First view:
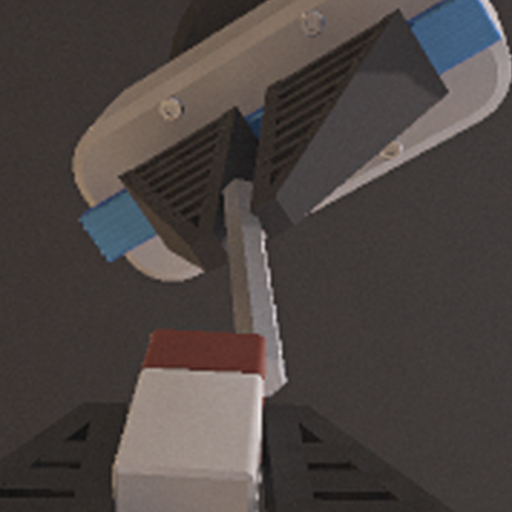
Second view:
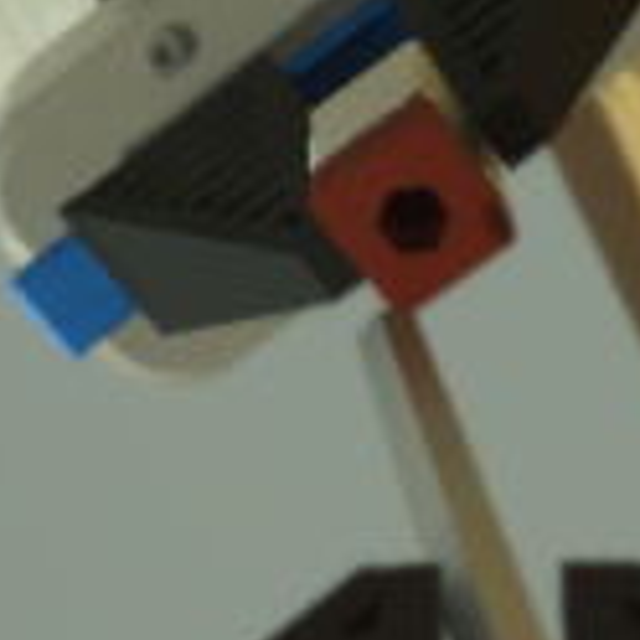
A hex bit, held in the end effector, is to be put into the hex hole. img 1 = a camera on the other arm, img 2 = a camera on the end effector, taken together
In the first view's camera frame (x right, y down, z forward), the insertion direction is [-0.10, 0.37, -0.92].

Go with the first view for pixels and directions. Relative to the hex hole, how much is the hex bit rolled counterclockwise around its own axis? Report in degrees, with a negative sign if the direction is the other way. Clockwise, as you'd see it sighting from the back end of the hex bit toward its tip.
-15

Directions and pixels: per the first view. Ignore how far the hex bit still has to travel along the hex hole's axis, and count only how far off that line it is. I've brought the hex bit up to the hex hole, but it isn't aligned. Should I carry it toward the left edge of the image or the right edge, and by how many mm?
The left edge, 6.2 mm

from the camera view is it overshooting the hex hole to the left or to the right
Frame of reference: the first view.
to the right

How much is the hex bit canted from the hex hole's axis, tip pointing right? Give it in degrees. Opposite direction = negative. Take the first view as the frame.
+6

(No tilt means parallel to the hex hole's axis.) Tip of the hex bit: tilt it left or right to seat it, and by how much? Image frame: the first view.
Left by 6°

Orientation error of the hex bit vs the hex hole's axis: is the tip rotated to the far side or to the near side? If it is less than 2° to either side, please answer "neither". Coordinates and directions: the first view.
neither

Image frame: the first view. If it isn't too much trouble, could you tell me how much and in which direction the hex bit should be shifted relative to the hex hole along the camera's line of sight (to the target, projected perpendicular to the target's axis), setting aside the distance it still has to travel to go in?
3.6 mm toward the camera

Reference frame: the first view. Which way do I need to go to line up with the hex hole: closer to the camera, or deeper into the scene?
Closer to the camera.
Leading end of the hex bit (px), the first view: [262, 378]
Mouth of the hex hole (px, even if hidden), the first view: [208, 386]
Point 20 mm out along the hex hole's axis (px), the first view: [221, 307]
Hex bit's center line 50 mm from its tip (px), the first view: [243, 223]
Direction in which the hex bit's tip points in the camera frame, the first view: [0.01, 0.37, -0.93]
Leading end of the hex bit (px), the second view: [391, 340]
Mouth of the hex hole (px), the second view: [413, 220]
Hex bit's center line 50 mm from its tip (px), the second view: [489, 614]
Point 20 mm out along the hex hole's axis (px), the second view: [424, 307]
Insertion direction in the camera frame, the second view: [-0.04, -0.37, 0.93]
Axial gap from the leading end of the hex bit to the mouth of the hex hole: 0.0098 m
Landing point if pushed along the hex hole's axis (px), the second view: [388, 296]
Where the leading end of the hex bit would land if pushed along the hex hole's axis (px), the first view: [258, 421]
